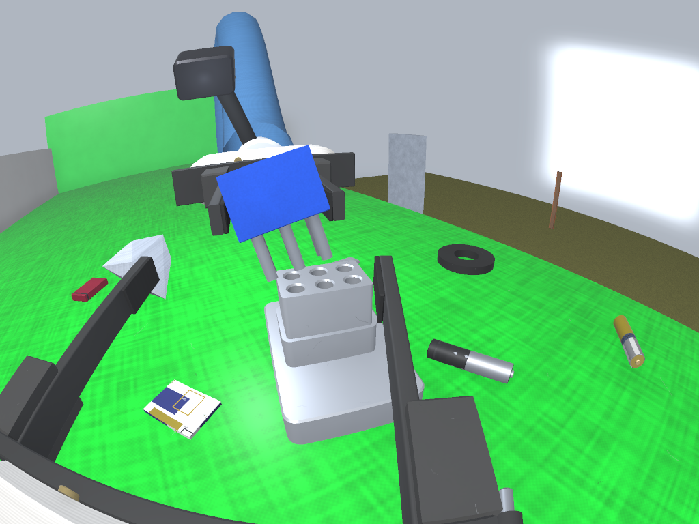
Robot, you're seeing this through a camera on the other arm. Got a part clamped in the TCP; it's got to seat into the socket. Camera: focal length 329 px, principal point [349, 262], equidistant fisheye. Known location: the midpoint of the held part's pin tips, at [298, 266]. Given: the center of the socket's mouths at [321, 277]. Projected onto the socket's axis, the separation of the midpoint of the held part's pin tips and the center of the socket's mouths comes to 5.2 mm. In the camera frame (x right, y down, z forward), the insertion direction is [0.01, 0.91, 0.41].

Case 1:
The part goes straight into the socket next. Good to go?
Not yet. Tilt the part's tail end 16° right and 12° closer to the camera, pivoting on its tip. Shift the part 0.9 cm right and 0.2 cm closer to the camera. Then guide it straight in.
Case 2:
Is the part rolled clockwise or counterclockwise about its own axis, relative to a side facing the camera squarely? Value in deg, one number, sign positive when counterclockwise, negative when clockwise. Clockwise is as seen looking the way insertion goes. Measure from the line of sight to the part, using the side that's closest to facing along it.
2
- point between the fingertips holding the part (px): [278, 212]
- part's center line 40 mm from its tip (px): [266, 176]
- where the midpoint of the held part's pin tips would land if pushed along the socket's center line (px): [299, 277]
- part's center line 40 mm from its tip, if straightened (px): [291, 171]
